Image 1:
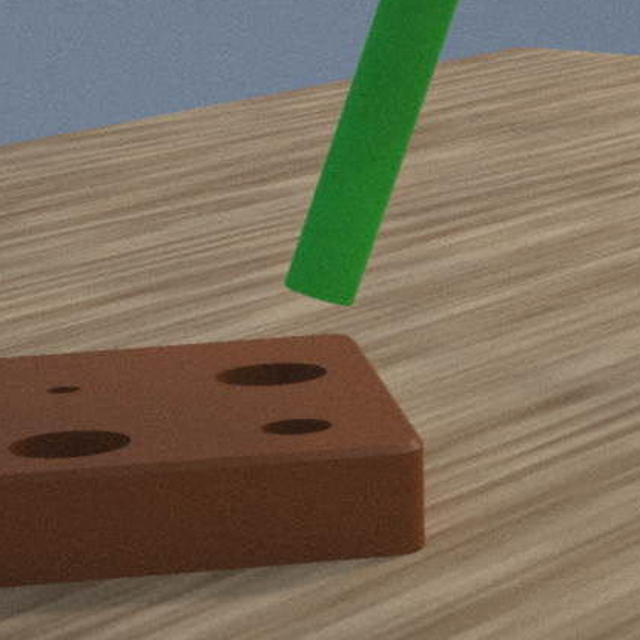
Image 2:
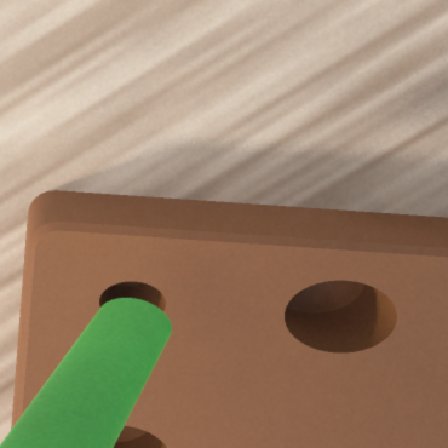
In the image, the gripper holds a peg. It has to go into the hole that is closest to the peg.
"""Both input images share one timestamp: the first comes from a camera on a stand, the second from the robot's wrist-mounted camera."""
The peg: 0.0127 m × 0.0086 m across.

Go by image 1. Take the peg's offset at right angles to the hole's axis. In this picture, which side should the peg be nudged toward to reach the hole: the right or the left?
It should be nudged toward the left.

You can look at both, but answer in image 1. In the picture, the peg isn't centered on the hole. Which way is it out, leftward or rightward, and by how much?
Rightward, 4.7 mm

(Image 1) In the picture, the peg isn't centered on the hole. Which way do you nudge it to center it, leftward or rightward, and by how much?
Leftward, 4.7 mm

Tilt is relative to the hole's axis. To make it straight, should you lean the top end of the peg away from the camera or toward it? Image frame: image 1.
toward

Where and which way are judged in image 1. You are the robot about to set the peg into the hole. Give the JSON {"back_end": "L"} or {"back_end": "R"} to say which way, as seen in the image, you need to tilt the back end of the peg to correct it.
{"back_end": "L"}

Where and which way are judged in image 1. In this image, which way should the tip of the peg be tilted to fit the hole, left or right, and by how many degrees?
Right, 20 degrees

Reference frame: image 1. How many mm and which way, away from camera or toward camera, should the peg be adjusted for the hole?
7.9 mm away from the camera.
